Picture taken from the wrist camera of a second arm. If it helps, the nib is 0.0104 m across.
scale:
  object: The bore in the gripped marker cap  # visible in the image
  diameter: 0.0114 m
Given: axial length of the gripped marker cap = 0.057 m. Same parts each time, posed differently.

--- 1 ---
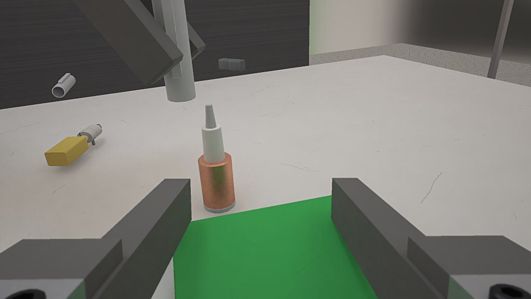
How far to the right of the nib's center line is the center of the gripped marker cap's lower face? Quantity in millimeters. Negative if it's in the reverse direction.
-11.8
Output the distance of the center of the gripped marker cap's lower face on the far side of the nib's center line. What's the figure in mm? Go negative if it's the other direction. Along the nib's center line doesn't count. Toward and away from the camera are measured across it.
6.3
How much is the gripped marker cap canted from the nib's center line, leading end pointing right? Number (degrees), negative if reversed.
0
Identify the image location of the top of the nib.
[208, 104]
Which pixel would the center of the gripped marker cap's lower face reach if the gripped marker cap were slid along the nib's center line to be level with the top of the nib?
[182, 103]

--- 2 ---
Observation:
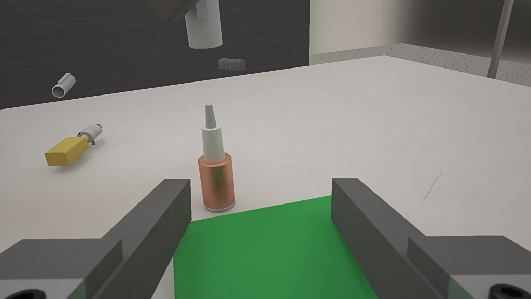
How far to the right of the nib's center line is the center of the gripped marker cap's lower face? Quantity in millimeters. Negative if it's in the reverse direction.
1.7
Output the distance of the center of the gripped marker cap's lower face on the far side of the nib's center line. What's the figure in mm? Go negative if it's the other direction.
-13.7
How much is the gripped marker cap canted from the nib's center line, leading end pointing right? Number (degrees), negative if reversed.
1
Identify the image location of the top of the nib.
[208, 104]
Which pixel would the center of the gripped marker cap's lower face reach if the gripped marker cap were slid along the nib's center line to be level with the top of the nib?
[213, 113]

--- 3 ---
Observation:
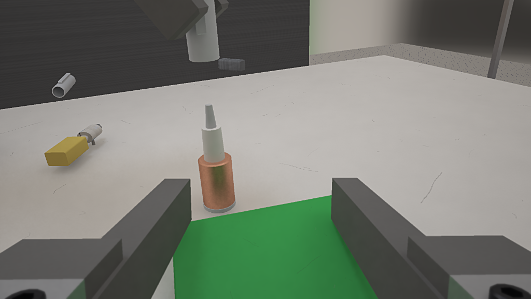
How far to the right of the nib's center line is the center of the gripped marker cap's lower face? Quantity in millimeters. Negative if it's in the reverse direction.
0.4
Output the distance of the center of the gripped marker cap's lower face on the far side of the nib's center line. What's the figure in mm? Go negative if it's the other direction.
0.1
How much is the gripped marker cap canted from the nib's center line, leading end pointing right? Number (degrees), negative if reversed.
0
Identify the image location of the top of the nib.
[208, 104]
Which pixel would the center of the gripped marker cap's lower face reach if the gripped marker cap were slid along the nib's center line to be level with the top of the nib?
[209, 104]

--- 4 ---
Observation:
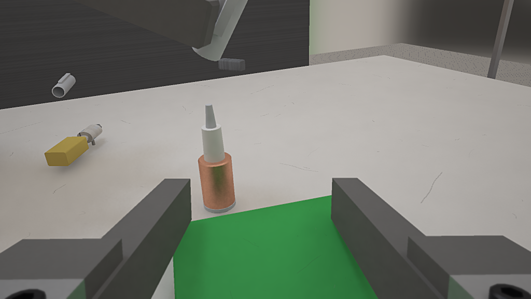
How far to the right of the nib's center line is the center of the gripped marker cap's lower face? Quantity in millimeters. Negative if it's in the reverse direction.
1.3
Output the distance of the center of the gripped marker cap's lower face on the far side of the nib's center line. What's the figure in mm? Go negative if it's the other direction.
-0.7
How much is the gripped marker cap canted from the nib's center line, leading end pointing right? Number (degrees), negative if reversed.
-28
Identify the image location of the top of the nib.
[208, 104]
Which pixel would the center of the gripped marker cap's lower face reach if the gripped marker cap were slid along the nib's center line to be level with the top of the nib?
[211, 104]

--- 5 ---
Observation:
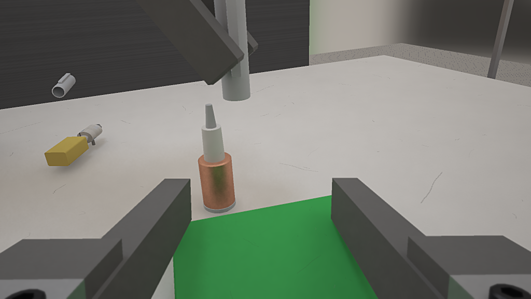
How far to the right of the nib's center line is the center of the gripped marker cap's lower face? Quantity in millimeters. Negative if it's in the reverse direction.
13.4
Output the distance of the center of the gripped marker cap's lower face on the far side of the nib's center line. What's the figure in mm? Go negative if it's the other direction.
4.7
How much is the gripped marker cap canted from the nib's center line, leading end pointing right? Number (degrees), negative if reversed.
0
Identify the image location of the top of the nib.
[208, 104]
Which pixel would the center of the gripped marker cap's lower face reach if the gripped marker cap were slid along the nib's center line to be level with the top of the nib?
[236, 99]

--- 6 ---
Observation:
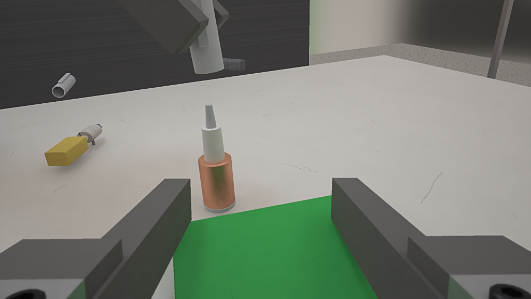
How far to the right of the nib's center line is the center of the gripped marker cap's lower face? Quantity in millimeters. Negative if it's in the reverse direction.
2.1
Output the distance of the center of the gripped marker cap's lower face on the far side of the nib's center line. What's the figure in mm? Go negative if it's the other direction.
0.5
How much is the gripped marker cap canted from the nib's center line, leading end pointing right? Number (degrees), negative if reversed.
5
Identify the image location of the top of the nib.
[208, 104]
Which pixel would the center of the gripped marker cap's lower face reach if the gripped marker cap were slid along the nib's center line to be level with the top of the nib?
[213, 103]

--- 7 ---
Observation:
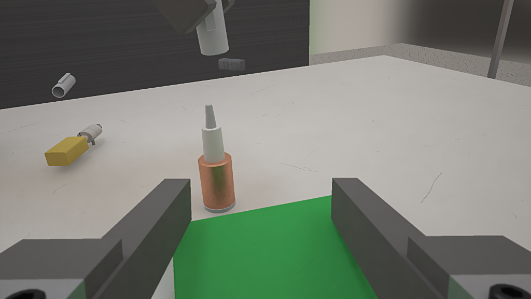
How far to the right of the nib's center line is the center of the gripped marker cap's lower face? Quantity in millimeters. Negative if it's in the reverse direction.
5.6
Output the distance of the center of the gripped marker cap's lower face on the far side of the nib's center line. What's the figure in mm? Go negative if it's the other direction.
13.7
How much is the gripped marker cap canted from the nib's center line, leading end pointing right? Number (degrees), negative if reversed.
5
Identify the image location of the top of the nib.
[208, 104]
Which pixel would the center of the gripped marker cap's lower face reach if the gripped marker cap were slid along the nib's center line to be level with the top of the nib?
[219, 95]

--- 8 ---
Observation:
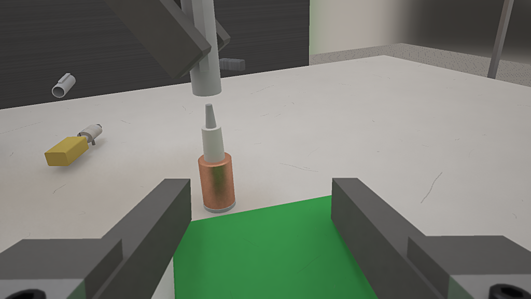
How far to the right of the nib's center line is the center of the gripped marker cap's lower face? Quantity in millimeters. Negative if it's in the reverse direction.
0.0
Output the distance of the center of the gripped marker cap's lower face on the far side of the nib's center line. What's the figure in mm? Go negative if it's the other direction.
0.0
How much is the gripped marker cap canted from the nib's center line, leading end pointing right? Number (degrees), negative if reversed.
0
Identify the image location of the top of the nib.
[208, 104]
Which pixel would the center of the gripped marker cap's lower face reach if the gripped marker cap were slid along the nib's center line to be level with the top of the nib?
[208, 104]
